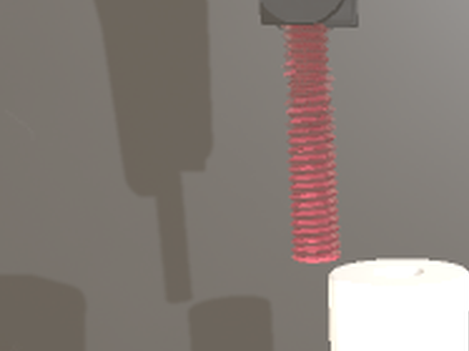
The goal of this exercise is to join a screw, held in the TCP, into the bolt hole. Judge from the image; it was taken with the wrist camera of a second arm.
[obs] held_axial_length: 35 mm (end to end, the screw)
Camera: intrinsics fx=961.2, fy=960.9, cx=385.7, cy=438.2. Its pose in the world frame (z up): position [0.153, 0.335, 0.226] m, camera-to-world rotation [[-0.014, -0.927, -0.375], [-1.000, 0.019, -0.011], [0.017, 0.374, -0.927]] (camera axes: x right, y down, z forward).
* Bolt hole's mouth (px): (398, 271)
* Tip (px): (316, 258)
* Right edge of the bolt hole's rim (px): (424, 271)
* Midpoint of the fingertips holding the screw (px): (312, 26)
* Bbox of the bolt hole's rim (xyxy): [373, 266, 424, 276]
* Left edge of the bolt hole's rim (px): (373, 272)
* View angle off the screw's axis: 79 degrees
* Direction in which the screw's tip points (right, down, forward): [0.02, 0.93, 0.37]
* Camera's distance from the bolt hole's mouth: 12.2 cm
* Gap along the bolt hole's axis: 2.4 mm
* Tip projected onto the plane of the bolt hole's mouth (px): (317, 277)
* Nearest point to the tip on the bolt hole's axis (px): (398, 252)
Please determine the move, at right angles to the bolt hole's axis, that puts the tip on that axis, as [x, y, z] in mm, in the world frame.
[0.0, -10.0, -3.0]
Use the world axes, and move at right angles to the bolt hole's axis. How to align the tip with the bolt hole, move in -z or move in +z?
-z
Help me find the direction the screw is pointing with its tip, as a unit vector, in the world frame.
[-1.00, 0.00, 0.01]
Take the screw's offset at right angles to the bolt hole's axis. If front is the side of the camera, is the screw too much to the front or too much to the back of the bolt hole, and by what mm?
Too much to the front, 2.8 mm.
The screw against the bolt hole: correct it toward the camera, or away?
away
